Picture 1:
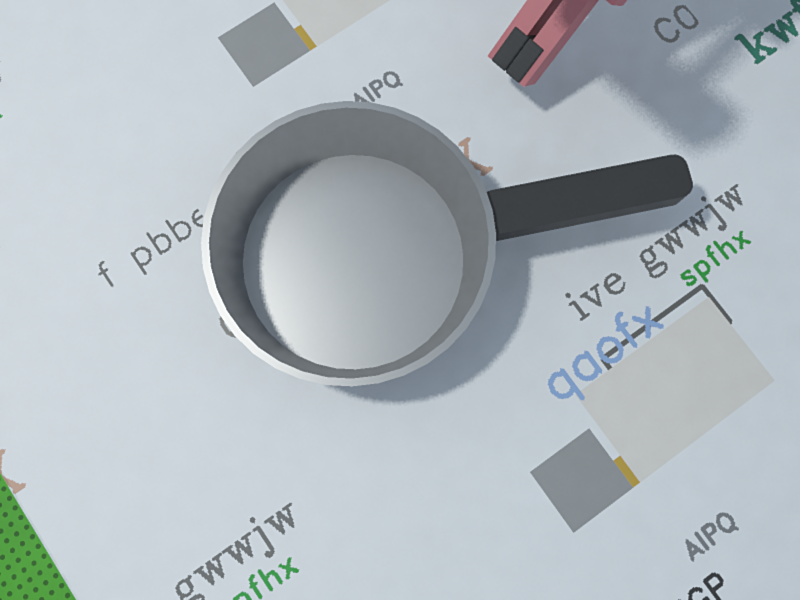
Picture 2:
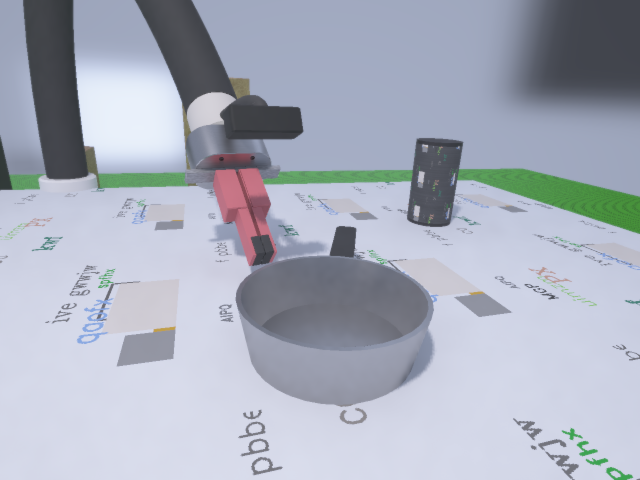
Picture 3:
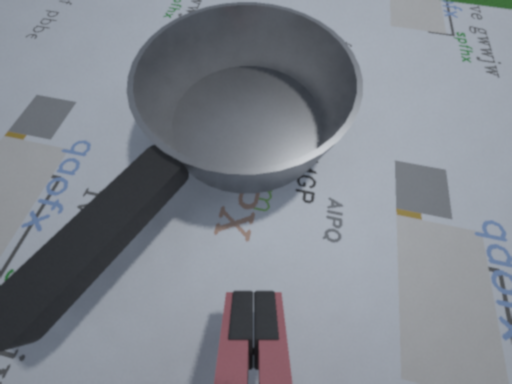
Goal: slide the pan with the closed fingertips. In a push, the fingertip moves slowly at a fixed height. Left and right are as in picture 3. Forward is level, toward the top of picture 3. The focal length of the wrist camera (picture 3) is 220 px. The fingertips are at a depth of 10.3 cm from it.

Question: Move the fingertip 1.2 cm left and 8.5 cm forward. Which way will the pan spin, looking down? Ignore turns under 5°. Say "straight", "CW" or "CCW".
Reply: straight
